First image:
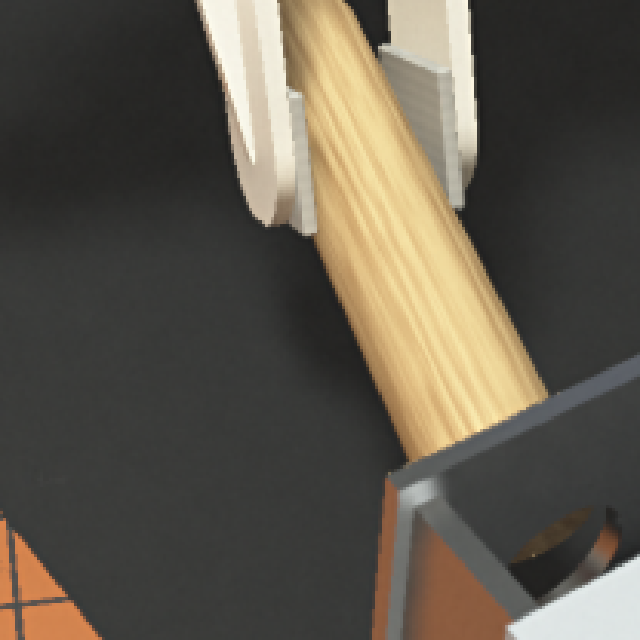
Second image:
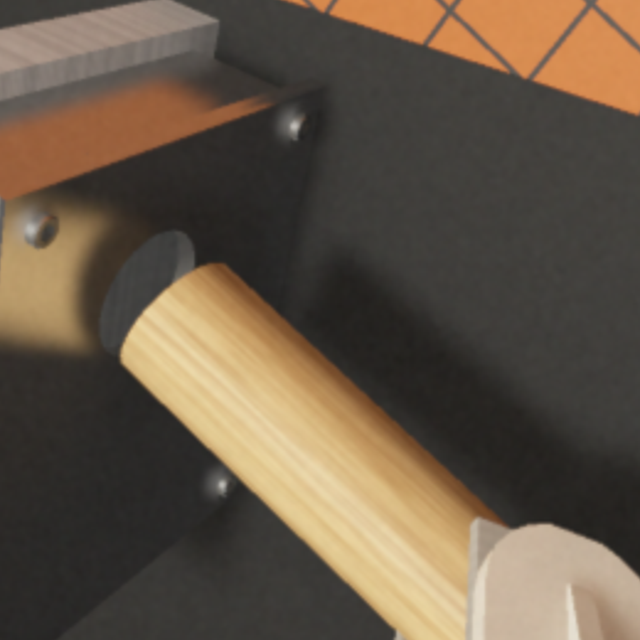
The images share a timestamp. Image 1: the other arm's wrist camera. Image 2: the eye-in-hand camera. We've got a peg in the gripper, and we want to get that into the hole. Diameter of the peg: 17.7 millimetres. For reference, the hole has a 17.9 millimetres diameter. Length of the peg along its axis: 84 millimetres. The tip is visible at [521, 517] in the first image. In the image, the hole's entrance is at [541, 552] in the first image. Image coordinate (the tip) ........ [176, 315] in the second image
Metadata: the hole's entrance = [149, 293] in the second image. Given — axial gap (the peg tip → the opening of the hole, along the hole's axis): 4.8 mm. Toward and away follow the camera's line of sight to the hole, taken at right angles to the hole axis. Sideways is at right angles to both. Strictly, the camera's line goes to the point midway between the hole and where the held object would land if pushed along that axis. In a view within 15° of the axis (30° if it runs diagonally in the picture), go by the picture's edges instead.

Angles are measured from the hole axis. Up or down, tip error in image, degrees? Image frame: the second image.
Up 15°

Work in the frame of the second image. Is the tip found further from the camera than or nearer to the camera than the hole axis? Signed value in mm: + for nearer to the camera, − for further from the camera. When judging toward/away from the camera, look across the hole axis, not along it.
-0.4

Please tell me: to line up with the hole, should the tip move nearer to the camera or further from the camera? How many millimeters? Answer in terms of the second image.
Nearer, 0.4 mm

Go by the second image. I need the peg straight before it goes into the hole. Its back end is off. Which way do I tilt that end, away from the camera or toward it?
Toward the camera.

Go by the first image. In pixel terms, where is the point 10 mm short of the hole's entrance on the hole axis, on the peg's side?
[485, 491]

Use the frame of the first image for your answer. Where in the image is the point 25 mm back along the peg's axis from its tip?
[442, 351]

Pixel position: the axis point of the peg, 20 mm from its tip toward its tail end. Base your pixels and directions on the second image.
[286, 419]

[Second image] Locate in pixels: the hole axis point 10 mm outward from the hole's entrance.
[211, 325]

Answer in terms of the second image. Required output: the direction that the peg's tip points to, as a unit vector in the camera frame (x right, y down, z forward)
[-0.75, -0.63, 0.21]

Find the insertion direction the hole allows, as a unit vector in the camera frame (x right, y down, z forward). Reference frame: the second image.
[-0.88, -0.39, 0.27]

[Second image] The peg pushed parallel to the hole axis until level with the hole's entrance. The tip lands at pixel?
[147, 300]

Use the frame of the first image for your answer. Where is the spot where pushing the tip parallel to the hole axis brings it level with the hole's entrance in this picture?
[548, 547]
